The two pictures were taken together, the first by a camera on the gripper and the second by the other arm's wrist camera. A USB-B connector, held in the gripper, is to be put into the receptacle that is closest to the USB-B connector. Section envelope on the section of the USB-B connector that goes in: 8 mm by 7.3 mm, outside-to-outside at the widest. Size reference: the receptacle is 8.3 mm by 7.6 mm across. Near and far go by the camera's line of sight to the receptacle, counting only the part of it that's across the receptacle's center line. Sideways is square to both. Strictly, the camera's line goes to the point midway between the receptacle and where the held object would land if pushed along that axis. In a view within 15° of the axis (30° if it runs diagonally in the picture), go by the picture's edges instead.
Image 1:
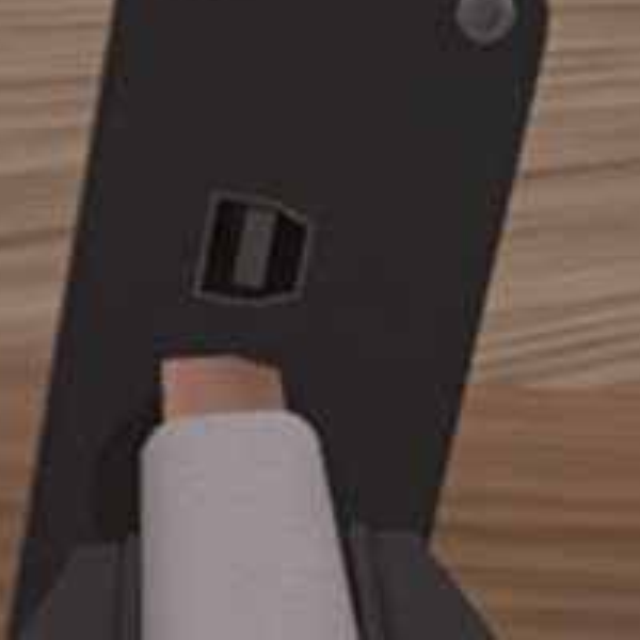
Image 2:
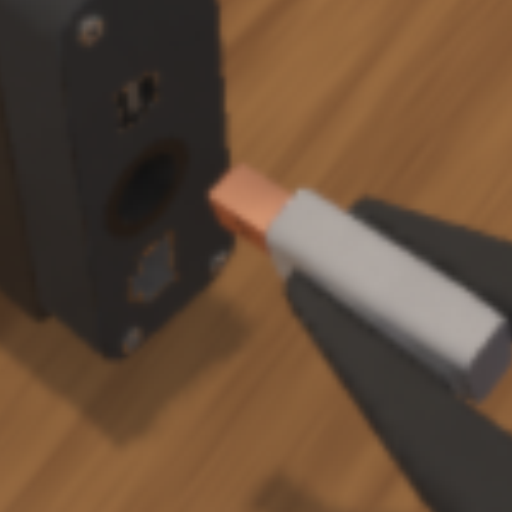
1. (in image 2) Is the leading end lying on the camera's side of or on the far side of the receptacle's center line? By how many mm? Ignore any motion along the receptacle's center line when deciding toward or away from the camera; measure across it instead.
camera's side, 0.6 mm

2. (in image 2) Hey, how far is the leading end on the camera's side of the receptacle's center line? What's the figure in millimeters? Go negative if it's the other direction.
0.6
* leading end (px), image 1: [222, 412]
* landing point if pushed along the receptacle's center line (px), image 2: [125, 113]
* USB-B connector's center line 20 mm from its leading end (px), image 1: [242, 613]
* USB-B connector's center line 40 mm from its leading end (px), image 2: [448, 334]
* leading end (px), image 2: [229, 190]
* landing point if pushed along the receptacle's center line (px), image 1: [219, 256]
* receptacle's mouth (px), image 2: [137, 100]
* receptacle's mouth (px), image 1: [255, 252]
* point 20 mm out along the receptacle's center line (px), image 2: [230, 168]

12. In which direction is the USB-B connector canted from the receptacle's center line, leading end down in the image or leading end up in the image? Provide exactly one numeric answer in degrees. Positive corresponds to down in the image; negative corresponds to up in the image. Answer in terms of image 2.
3
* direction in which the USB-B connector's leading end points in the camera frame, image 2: [-0.73, -0.37, 0.57]

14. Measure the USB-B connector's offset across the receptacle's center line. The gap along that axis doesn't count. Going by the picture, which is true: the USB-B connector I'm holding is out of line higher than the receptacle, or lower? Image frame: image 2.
lower

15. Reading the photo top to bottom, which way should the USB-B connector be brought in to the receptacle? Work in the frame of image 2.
Toward the top

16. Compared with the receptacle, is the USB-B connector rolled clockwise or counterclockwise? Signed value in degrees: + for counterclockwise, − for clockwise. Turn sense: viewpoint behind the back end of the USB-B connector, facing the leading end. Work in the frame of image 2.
12

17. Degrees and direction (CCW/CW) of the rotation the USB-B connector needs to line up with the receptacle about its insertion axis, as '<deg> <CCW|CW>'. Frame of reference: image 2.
12 CW

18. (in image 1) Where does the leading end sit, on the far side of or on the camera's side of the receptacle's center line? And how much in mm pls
far side, 0.2 mm
